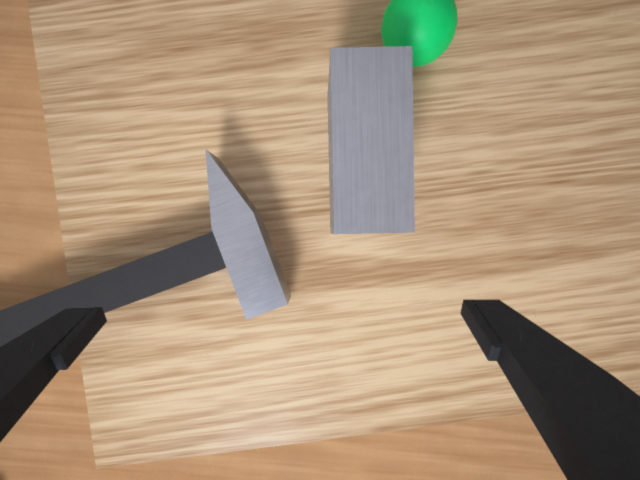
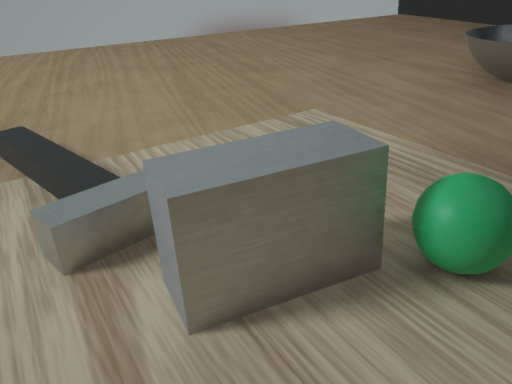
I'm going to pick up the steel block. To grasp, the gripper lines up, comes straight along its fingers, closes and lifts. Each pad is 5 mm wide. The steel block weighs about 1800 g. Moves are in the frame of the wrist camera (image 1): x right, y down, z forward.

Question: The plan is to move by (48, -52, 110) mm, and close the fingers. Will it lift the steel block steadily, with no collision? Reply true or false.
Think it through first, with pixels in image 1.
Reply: Open fingertips: (304, 184) and (465, 180)
Their height above the table: 33 mm
Way in: clear.
The fingers overlap it by 32 mm from their tips.
Width at the pads: 42 mm
Once gripped, the pads press on it about 5° from head-on.
Weight: about 1800 g
Center of mass: (364, 154)
That's more twist than the pads can resist.
Answer: false

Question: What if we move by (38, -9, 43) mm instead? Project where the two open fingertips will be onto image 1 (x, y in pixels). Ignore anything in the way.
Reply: (270, 266) and (512, 261)

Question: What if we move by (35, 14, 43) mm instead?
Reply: (264, 325) and (506, 320)

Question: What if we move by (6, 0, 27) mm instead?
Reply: (172, 296) and (446, 291)

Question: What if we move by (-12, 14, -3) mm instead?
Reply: (51, 369) and (417, 361)
